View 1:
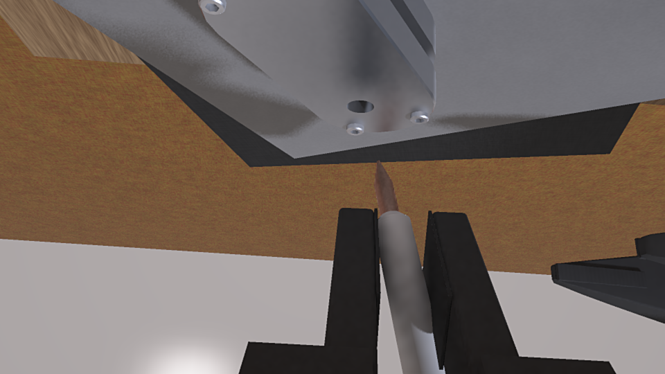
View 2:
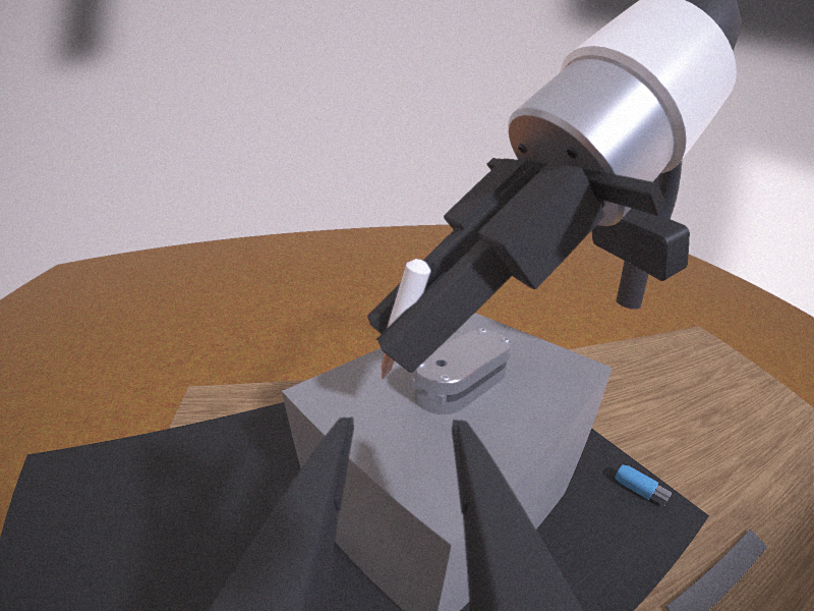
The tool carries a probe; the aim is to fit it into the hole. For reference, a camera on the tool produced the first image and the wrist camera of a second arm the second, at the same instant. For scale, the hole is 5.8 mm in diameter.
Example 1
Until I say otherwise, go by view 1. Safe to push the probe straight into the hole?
No. Tilt the probe's rear end 11.4° left and 12.7° to the far side, pivoting on its tip. Shift the probe 4.6 mm left and 29.7 mm to the near side. Then slide it straight in.
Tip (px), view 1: [378, 161]
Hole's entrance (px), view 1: [360, 106]
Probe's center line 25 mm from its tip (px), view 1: [397, 247]
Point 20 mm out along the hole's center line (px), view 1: [356, 197]
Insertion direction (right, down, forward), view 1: [0.05, -0.94, 0.33]
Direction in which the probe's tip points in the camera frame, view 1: [-0.13, -0.84, 0.53]
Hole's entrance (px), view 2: [441, 363]
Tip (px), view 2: [382, 378]
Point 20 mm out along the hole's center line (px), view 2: [443, 325]
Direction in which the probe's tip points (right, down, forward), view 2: [-0.27, 0.82, 0.51]
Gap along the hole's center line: 0.3 mm
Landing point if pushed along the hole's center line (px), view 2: [382, 379]
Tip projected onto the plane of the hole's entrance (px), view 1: [378, 160]
